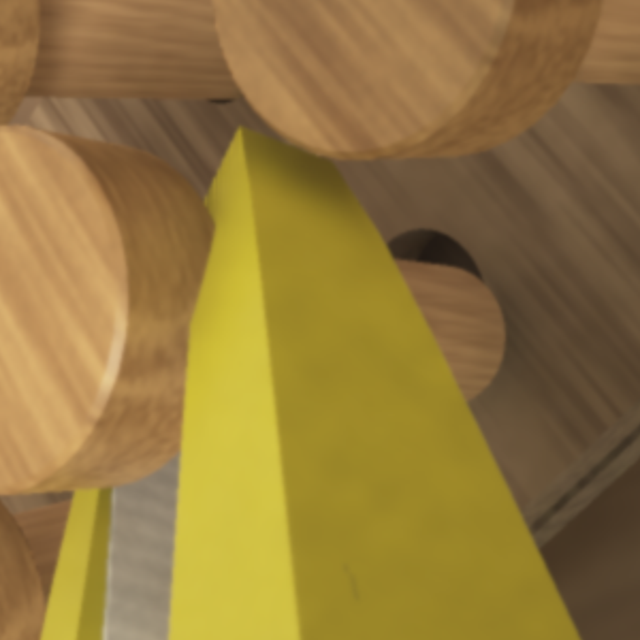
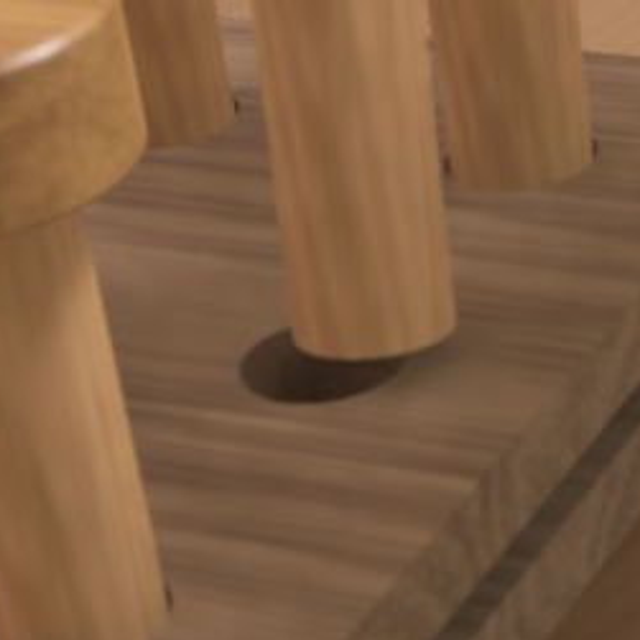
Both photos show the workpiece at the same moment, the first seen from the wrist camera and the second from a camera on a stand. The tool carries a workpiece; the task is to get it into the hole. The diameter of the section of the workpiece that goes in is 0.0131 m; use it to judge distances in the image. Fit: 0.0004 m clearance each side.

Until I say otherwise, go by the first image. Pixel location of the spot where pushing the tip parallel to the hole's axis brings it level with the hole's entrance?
(460, 332)
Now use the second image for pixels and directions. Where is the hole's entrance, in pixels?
(323, 360)
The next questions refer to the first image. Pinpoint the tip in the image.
(442, 335)
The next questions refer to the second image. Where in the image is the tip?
(374, 329)
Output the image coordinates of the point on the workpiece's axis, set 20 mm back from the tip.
(346, 86)
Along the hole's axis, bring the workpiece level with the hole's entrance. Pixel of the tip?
(379, 362)
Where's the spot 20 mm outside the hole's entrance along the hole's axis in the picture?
(285, 136)
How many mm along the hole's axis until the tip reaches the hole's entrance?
3 mm
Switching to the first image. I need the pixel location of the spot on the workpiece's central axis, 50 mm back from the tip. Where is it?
(78, 312)
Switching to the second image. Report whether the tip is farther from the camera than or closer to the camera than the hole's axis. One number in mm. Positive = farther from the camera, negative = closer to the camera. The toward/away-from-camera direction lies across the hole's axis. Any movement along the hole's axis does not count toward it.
-2
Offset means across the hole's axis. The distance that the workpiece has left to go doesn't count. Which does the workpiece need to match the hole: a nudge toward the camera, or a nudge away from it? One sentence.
It needs a nudge away from the camera.
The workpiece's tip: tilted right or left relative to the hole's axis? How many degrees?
Left, 2 degrees
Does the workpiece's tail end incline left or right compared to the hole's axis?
Right
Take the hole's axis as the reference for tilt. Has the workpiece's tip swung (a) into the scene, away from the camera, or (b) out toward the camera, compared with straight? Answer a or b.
b
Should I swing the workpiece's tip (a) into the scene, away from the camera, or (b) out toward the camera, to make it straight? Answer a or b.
a
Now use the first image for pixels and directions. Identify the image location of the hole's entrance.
(425, 299)
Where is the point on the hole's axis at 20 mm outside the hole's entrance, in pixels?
(294, 320)
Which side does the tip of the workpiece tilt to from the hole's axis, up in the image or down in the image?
Down
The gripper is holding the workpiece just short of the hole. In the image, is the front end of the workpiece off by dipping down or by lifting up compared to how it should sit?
down
